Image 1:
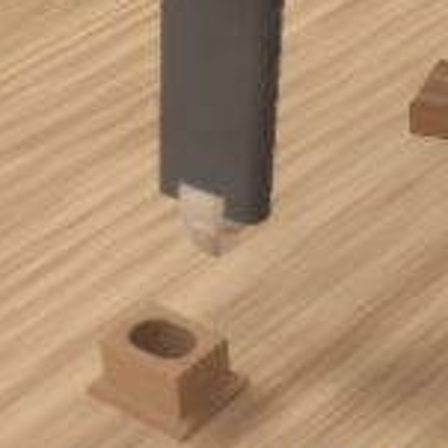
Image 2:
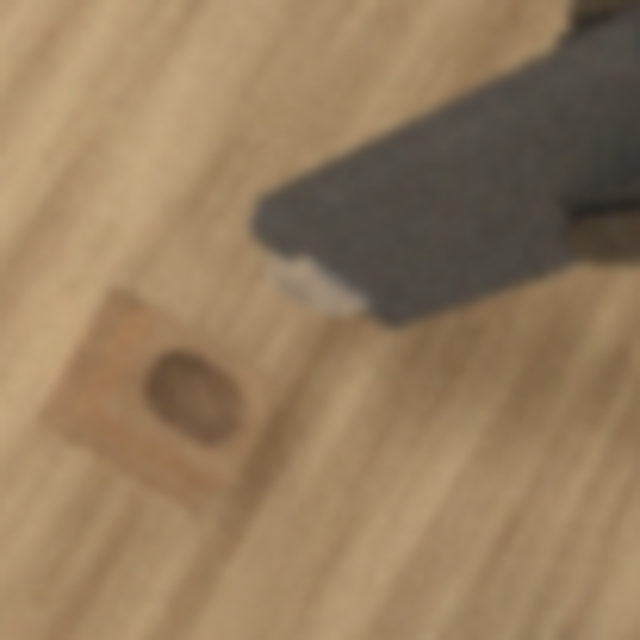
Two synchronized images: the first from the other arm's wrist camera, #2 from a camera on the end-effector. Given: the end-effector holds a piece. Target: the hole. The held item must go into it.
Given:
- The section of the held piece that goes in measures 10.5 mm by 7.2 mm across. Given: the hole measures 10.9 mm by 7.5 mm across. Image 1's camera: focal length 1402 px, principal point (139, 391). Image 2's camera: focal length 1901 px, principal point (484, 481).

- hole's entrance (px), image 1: (162, 338)
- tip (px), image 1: (211, 248)
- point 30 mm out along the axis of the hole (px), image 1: (142, 157)
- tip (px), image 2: (291, 279)
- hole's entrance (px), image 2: (195, 398)
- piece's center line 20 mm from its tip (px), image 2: (415, 227)
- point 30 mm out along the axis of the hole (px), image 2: (352, 385)
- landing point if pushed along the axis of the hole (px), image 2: (250, 287)
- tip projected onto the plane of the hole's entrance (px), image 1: (215, 296)
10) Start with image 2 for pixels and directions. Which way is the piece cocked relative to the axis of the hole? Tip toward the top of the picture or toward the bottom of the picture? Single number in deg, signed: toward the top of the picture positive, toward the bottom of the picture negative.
-7
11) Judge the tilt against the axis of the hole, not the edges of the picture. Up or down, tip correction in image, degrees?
Up 7°
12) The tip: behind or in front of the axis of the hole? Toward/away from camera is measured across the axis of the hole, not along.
behind
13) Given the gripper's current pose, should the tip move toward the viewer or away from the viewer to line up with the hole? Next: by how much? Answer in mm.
toward, 7 mm
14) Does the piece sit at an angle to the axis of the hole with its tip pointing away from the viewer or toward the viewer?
toward
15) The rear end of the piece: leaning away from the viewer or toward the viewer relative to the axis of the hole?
away
